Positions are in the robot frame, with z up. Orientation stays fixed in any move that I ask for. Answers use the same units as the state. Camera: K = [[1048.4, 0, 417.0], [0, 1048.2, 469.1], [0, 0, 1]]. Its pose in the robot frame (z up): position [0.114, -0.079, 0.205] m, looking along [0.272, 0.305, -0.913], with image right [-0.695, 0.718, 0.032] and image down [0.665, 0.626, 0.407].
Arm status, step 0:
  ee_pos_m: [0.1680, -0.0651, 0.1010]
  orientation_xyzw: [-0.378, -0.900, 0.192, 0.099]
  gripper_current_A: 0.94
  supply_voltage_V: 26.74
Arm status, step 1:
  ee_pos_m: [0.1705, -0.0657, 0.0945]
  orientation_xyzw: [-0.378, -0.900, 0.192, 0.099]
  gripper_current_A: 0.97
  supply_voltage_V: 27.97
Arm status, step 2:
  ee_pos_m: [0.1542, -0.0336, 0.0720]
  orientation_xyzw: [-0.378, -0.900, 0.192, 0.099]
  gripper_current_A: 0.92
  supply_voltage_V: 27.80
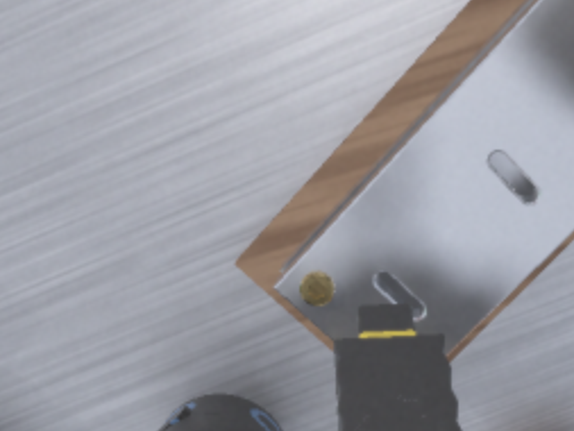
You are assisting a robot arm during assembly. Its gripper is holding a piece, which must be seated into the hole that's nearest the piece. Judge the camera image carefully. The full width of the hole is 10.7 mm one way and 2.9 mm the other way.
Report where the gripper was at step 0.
[0.1680, -0.0651, 0.1010]
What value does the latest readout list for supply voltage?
27.80 V
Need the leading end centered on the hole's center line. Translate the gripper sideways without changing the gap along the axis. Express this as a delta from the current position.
[-0.0025, 0.0015, 0.0000]
